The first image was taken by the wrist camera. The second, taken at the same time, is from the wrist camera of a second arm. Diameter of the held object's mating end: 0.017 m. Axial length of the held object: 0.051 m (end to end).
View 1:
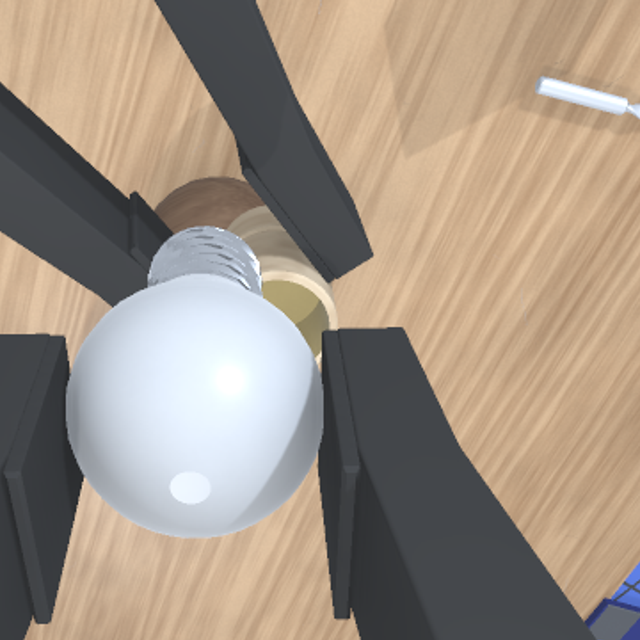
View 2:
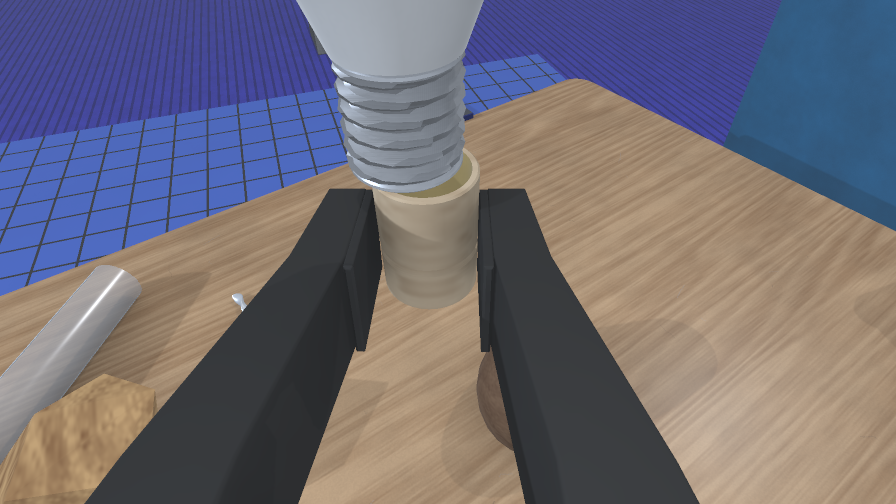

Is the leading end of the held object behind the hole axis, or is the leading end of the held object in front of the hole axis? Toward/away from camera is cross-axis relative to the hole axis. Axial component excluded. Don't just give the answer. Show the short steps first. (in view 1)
View 1: leading end at [206, 276], hole at [276, 328]
View 2: leading end at [406, 159], hole at [425, 168]
Let g be the gap along the axis, d the offset away from view 1's camera, and s the offset to the right in view 1
s ≈ -11.3 mm
In view 1 it looks -8.3 mm out along the axis: 0.48 g + 0.88 d + 0.06 s = -8.3
In view 2 it looks 1.3 mm out along the axis: 0.81 g + 0.45 d + 0.37 s = 1.3
Solving: g = 16.6 mm, d = -17.7 mm
So: In front

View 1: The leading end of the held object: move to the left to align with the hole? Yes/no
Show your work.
Leading end at [206, 276], hole at [276, 328]
Gap along the axis ≈ 16.6 mm
Pushed straight in, it lands at [209, 233]
Its miss has a component of 67.0 px to the left
Scale that way ≈ 5.91 px/mm
Offset = 67.0 / 5.91 = 11.3 mm
So: No
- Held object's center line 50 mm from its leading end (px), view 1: [190, 482]
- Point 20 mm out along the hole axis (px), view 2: [419, 70]
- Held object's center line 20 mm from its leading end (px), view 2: [394, 18]
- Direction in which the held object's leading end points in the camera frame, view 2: [0.01, 0.71, 0.71]
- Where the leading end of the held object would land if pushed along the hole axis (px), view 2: [413, 242]
